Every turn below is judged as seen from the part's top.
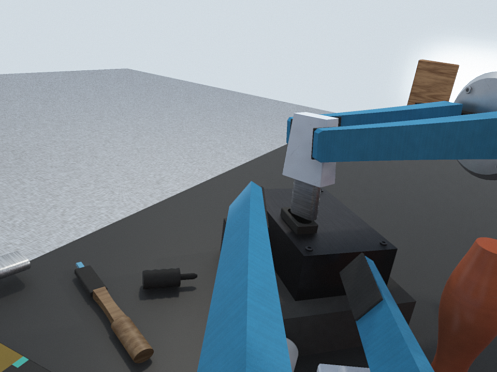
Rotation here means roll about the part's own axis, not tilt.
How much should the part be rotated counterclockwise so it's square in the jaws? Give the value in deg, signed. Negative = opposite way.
-24.6

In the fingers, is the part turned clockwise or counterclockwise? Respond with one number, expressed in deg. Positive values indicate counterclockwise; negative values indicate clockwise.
24.6
